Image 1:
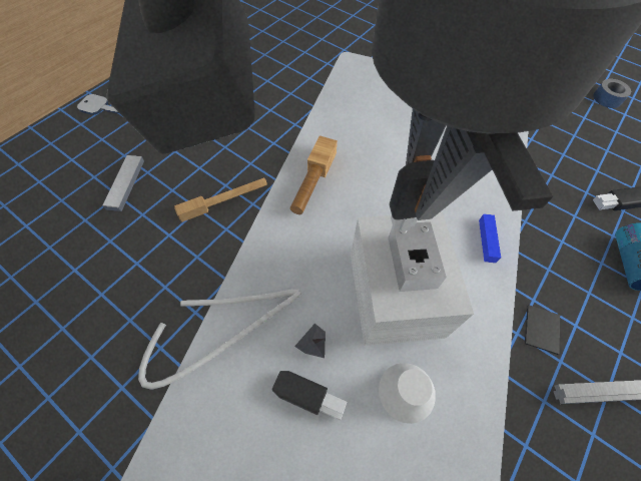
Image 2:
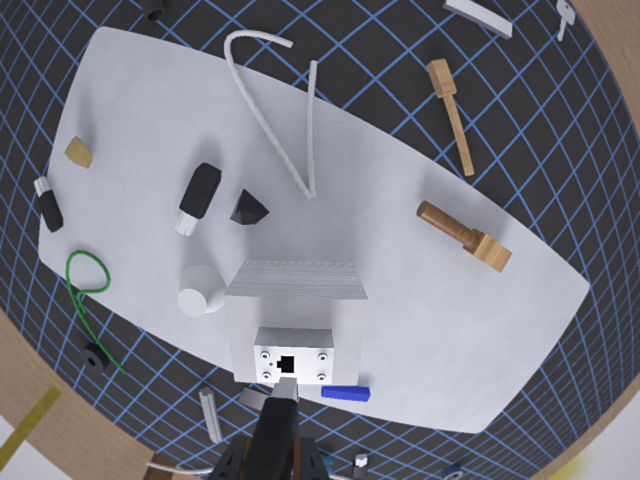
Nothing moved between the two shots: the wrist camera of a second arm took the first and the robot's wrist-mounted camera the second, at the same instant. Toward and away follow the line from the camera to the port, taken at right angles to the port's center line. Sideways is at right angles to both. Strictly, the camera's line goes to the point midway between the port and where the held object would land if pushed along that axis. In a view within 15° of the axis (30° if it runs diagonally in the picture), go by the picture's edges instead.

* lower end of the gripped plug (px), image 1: (402, 222)
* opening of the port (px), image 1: (418, 254)
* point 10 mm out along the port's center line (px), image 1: (422, 246)
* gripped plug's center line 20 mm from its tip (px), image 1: (409, 204)
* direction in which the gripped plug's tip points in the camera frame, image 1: [0.02, 0.40, 0.92]
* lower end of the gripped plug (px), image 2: (289, 387)
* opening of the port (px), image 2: (287, 364)
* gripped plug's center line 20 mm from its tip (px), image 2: (280, 424)
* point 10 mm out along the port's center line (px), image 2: (286, 377)
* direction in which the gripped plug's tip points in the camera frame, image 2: [0.07, -0.21, 0.98]
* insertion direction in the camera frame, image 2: [-0.03, -0.27, 0.96]
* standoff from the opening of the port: 34 mm
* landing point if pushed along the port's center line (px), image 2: (293, 338)
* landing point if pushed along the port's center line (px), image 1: (390, 251)

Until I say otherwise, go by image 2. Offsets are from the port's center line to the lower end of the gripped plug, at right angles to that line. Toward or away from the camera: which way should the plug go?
Away from the camera

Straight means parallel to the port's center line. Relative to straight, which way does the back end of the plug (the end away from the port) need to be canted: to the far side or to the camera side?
Far side

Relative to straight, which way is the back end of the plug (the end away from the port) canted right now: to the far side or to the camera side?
Camera side

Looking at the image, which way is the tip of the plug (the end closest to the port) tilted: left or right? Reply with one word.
right

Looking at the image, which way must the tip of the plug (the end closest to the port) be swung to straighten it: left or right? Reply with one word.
left
